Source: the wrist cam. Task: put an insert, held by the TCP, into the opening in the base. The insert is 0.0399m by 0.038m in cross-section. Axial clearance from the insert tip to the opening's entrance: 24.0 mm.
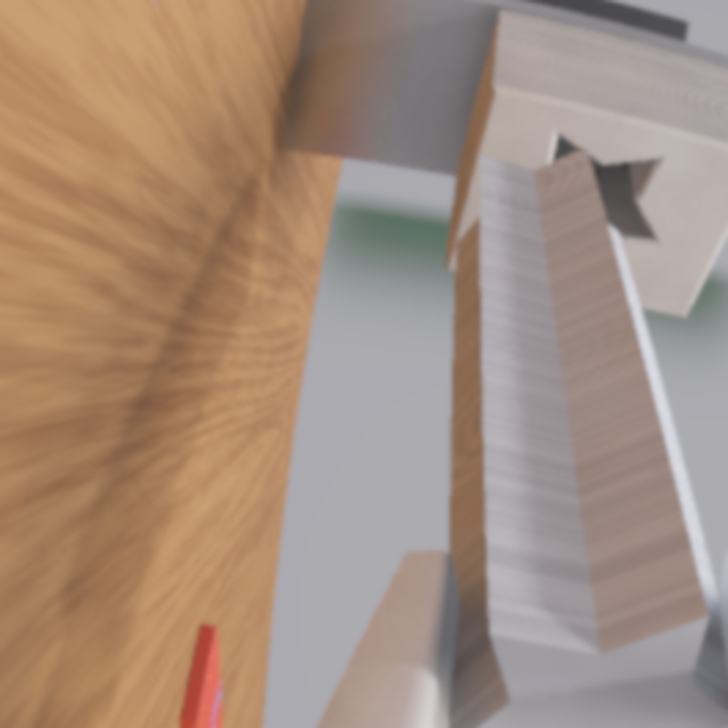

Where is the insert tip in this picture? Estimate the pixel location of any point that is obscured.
[536, 213]
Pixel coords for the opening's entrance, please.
[587, 204]
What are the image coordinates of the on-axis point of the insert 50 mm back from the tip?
[549, 317]
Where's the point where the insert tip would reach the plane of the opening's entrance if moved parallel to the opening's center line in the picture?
[536, 163]
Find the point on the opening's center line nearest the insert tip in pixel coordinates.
[591, 255]
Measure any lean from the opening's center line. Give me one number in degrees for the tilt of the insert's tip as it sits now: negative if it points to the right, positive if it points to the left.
+4°
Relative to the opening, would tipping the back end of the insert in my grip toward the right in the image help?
No
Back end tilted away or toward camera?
toward
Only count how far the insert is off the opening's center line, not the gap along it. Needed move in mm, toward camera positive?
-13.7 mm
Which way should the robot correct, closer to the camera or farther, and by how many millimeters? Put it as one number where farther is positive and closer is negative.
+13.7 mm
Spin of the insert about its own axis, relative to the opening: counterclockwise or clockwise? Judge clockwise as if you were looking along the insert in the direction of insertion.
Counterclockwise
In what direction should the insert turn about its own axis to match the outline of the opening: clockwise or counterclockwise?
Clockwise
